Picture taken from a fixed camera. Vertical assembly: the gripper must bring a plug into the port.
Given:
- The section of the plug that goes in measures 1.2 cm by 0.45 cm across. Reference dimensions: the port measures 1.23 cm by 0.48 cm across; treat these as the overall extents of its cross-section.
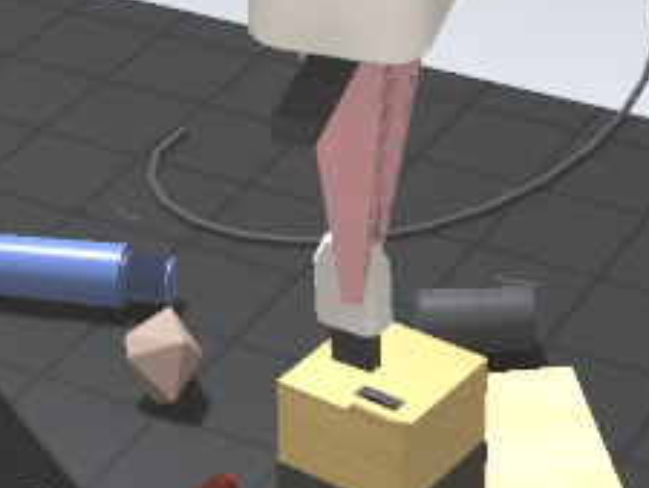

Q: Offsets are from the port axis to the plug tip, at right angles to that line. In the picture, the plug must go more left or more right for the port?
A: More right
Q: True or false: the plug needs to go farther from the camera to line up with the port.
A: True
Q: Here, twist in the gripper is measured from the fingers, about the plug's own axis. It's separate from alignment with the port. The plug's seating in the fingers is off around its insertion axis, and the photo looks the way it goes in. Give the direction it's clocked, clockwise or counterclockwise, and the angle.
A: clockwise, 20.9°
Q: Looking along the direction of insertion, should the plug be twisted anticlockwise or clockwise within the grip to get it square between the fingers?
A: anticlockwise
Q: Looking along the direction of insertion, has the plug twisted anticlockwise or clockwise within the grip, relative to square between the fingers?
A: clockwise
